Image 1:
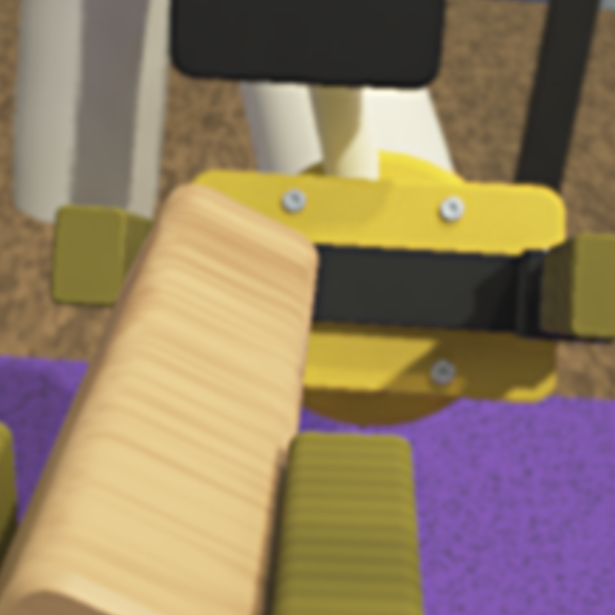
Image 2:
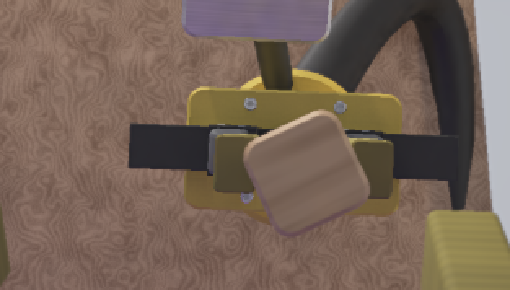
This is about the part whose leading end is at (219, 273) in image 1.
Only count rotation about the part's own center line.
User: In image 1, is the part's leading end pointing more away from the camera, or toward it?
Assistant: away
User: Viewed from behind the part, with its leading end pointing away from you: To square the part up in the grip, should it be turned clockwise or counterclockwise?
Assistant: counterclockwise
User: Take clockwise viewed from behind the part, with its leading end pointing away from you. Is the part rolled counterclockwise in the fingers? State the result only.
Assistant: no
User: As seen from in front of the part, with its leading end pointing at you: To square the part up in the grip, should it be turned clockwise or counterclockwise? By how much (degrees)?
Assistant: clockwise, 27°
